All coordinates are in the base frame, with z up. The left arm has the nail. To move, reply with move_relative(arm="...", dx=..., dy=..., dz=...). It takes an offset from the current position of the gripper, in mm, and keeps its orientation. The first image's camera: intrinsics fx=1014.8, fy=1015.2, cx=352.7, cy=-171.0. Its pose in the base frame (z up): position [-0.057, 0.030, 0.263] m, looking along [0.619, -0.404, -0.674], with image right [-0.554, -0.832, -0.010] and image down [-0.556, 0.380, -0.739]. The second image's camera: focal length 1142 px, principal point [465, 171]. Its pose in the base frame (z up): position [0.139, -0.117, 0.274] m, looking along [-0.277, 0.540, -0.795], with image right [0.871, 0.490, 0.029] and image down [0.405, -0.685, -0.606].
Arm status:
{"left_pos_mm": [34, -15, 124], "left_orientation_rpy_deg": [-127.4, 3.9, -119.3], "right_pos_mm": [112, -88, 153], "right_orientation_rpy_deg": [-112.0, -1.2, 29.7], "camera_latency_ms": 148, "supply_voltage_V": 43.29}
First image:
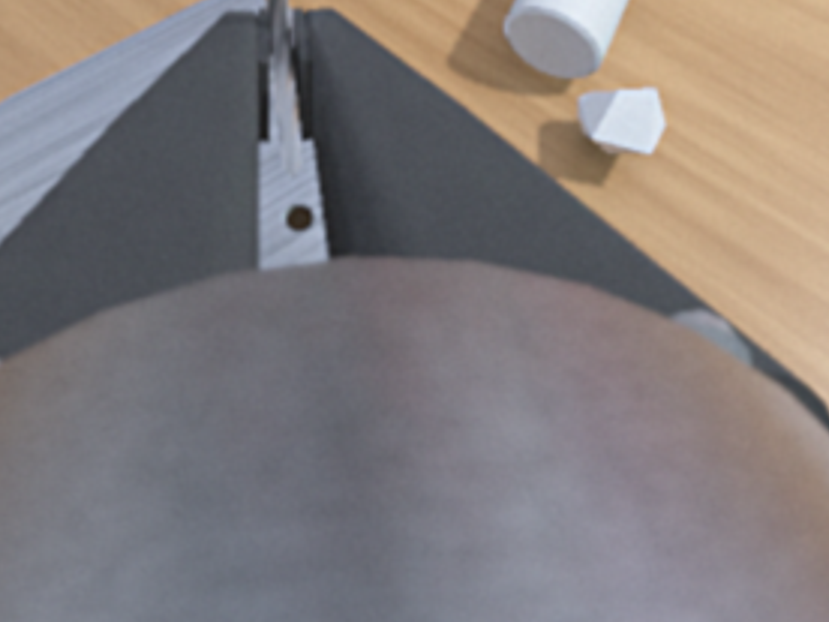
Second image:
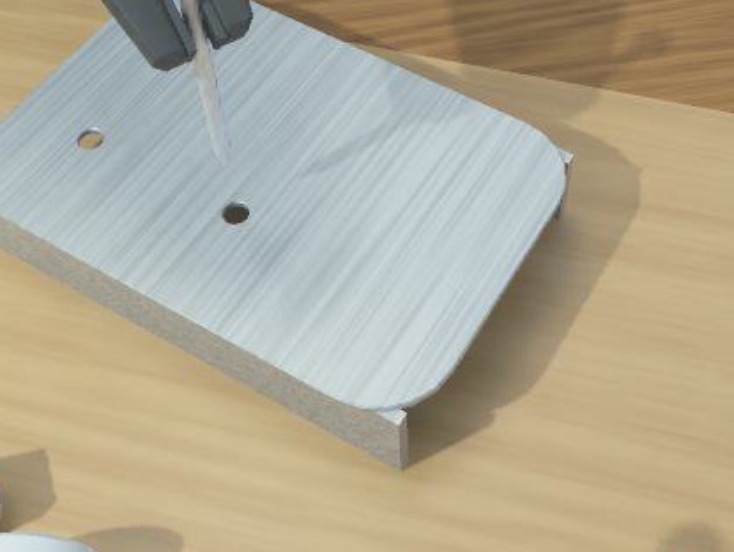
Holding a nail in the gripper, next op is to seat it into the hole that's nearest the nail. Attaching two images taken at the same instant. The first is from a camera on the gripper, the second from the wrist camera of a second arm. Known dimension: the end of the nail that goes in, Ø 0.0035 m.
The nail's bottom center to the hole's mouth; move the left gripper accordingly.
move_relative(arm="left", dx=0, dy=0, dz=-16)
